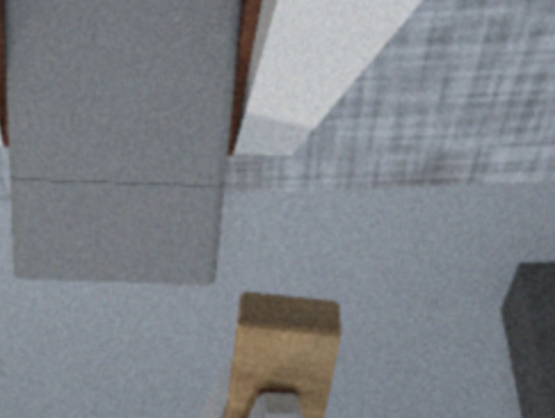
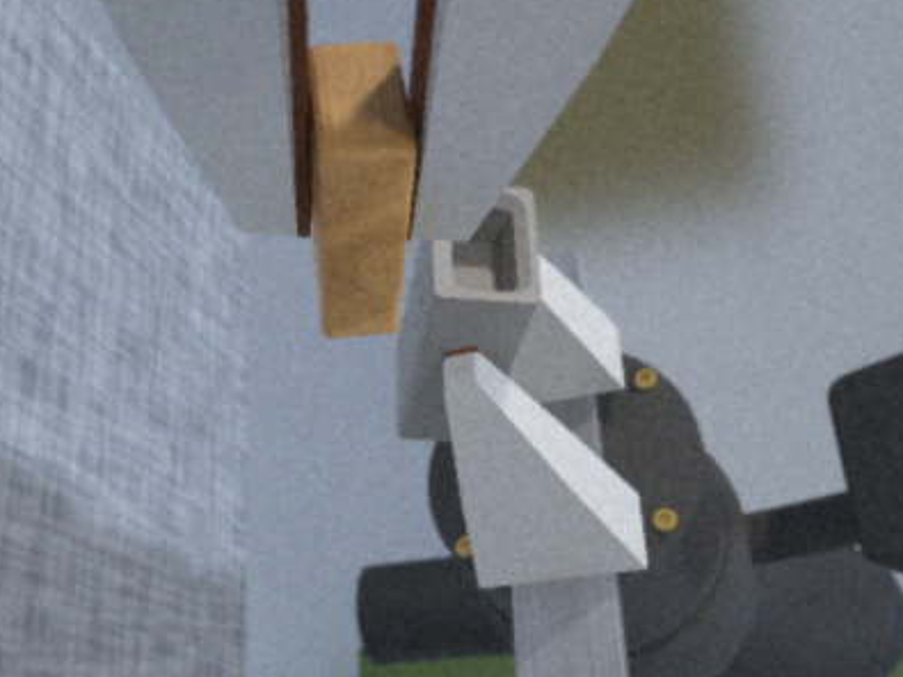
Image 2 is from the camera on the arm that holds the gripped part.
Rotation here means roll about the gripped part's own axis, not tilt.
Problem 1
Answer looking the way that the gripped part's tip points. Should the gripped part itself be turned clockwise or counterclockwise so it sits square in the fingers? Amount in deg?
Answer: clockwise, 8 deg

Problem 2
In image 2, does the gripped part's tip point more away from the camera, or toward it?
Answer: away

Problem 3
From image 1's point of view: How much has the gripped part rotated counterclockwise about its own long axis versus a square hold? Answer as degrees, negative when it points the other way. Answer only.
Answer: -8

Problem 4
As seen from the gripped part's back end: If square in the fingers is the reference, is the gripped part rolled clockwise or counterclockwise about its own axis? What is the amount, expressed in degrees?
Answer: counterclockwise, 8 deg

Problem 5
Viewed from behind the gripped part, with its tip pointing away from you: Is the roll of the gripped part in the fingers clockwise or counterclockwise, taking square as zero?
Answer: counterclockwise
